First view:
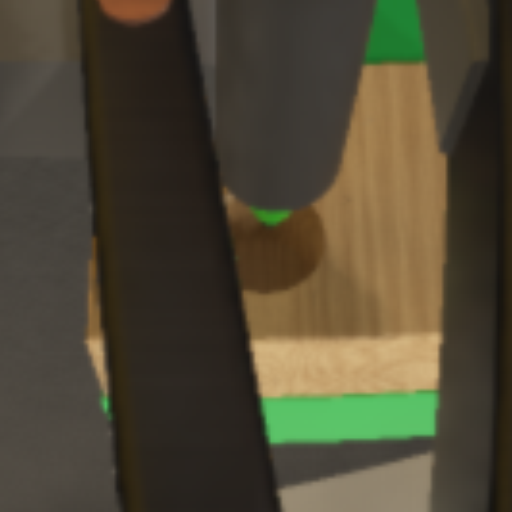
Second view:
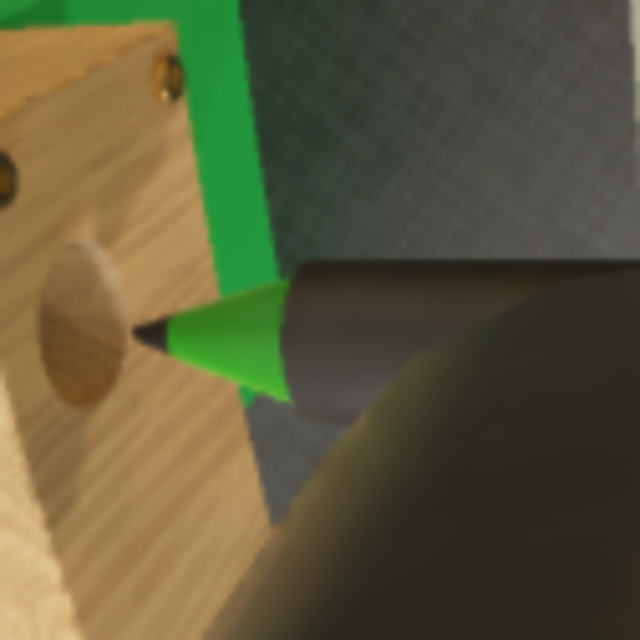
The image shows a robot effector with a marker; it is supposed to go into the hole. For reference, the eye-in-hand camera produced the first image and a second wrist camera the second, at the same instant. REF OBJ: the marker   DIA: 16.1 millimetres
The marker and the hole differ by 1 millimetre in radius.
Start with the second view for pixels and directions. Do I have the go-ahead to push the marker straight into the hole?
Yes. It's lined up and straight, so push it straight in.
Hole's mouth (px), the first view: (264, 237)
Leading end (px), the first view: (269, 223)
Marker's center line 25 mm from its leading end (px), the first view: (279, 138)
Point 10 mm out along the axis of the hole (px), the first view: (267, 209)
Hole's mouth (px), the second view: (84, 324)
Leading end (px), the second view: (136, 333)
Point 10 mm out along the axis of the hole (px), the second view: (163, 328)
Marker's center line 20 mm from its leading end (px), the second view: (306, 340)
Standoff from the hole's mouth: 0.007 m
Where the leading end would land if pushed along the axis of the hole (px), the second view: (81, 330)
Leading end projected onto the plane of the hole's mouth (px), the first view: (266, 242)
